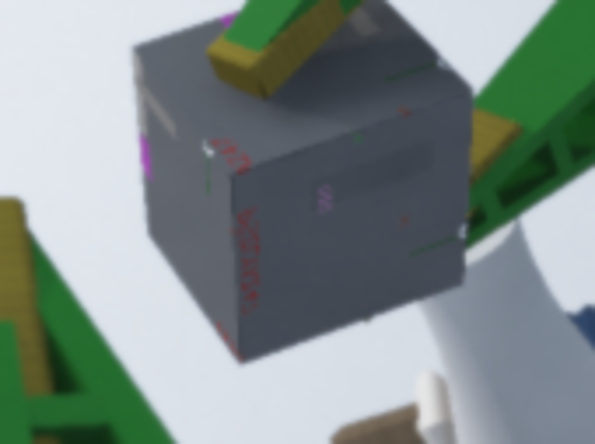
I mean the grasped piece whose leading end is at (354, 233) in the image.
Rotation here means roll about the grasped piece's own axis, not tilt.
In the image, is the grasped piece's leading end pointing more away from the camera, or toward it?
toward

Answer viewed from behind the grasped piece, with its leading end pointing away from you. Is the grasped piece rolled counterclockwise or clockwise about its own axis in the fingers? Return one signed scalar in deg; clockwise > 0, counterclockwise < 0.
-17

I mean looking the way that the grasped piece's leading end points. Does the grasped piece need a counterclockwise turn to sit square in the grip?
no
